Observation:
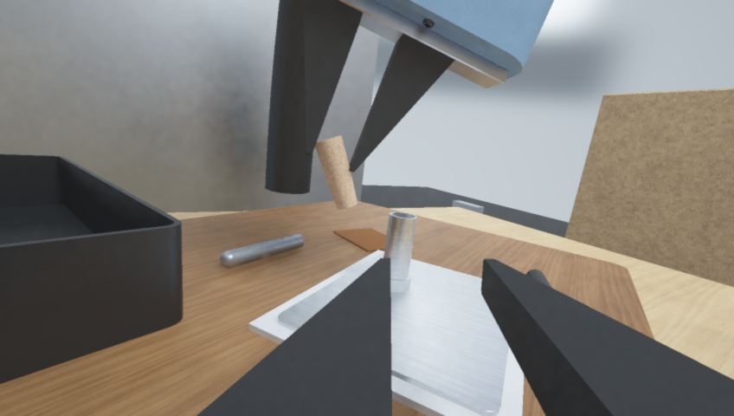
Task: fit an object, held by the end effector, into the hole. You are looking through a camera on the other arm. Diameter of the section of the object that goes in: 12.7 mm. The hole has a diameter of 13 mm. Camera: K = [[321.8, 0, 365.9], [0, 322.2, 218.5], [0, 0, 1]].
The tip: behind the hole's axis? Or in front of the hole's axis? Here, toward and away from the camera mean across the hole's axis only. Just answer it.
in front

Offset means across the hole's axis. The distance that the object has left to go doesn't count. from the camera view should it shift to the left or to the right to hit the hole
to the right

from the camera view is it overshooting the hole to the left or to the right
to the left

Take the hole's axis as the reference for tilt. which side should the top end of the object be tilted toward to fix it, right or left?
right

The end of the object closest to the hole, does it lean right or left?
It leans right.

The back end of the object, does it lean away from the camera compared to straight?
No

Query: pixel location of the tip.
(347, 205)

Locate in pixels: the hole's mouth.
(403, 215)

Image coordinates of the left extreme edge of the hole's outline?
(391, 213)

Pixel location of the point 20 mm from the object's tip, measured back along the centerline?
(335, 167)

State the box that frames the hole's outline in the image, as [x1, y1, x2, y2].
[391, 212, 415, 218]

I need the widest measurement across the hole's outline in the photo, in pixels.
24 px

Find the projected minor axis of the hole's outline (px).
5 px

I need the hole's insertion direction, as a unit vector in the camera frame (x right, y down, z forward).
[-0.12, 0.97, 0.23]

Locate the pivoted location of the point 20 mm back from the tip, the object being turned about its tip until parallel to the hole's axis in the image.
(351, 165)

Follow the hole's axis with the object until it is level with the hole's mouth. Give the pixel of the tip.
(346, 214)
